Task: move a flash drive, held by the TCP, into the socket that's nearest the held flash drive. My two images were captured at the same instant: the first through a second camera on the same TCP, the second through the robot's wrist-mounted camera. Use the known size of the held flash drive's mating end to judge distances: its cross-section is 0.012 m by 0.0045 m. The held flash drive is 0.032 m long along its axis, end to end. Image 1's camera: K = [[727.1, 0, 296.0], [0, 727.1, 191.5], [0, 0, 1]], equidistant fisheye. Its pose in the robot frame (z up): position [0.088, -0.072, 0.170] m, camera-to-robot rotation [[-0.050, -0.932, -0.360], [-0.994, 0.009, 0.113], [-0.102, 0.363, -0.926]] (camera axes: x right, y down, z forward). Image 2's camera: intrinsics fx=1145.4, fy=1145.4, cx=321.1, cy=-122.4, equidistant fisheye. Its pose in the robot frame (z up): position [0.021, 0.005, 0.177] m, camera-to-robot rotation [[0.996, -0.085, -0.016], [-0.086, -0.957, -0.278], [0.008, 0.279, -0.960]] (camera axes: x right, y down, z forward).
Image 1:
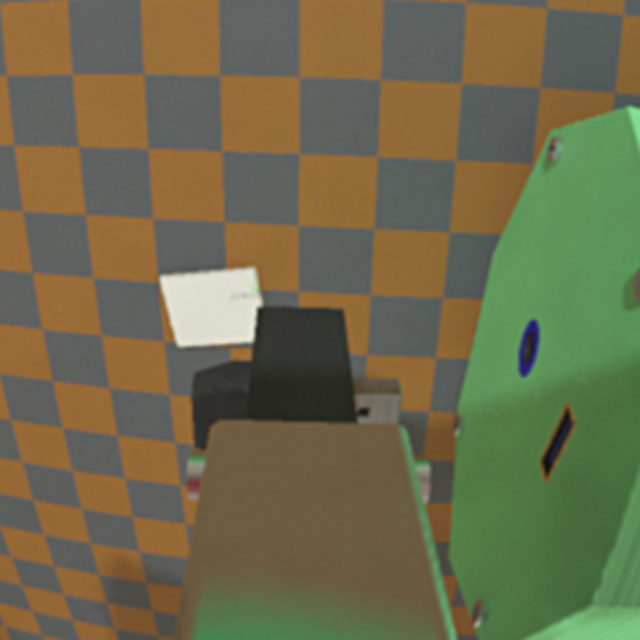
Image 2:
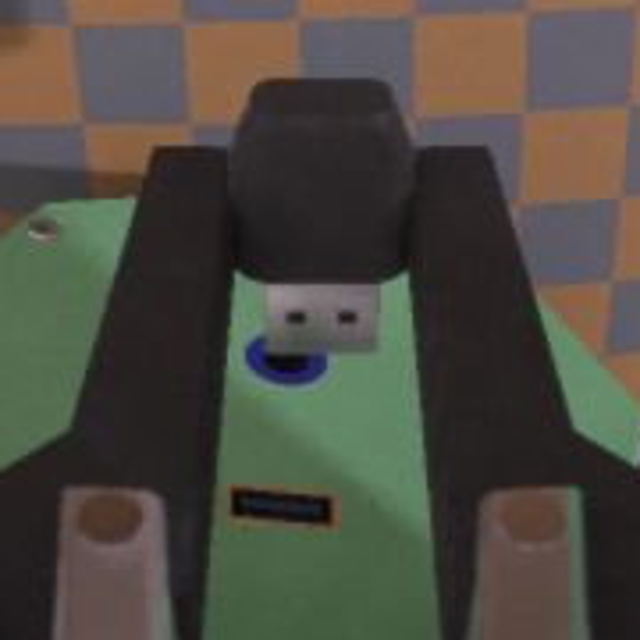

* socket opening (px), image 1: (557, 443)
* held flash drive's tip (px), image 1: (396, 416)
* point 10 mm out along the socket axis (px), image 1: (501, 435)
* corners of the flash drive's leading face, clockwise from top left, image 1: (399, 377), (402, 395), (394, 453), (391, 435)
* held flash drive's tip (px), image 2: (321, 340)
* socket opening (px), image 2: (282, 507)
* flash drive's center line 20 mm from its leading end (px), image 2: (321, 197)
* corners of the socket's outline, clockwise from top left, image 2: (232, 487), (332, 497), (333, 526), (229, 516)
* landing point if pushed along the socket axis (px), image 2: (288, 509)
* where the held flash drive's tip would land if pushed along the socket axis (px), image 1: (559, 441)
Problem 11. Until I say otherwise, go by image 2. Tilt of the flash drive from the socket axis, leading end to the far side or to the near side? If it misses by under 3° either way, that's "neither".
far side
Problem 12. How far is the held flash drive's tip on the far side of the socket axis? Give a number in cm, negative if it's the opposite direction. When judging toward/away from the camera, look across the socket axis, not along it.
0.0
